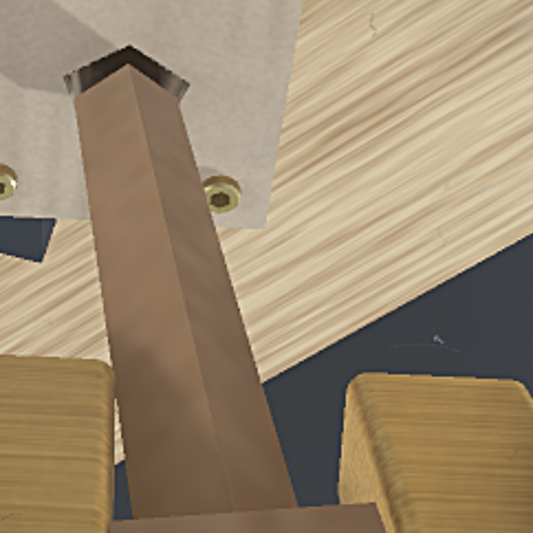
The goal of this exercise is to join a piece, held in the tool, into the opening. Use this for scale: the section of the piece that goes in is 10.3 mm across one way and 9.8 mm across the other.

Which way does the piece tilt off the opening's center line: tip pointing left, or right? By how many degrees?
Left, 8°
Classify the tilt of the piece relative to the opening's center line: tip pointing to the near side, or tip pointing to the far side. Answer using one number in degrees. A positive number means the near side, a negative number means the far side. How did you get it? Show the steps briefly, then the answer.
If it were straight, the piece would be seen about 44° from end-on
It's seen about 29° from end-on
Its tail end leans 44 - 29 = 15° to the near side, so its tip points to the far side
So: -15
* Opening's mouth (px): [125, 95]
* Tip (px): [124, 113]
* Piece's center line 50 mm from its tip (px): [207, 504]
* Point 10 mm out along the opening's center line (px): [121, 169]
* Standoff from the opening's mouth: 2.6 mm
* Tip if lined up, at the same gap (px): [124, 113]
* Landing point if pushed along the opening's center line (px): [125, 95]
